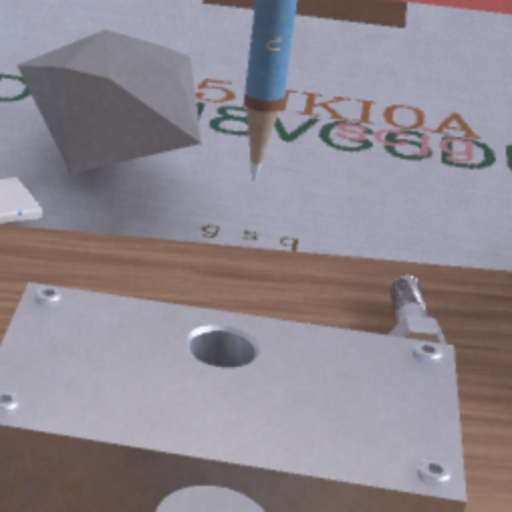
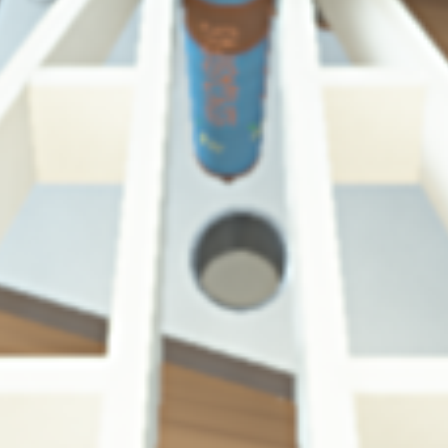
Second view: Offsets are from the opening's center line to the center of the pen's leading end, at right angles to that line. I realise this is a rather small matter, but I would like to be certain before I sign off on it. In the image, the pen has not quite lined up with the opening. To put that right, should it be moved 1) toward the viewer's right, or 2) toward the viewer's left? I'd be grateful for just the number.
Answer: 1

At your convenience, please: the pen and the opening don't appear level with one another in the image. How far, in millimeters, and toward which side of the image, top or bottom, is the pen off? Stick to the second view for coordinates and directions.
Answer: Toward the top, 1.7 mm

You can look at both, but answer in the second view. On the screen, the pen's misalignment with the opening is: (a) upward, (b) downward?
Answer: (a) upward

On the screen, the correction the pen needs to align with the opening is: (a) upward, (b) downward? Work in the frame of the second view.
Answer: (b) downward
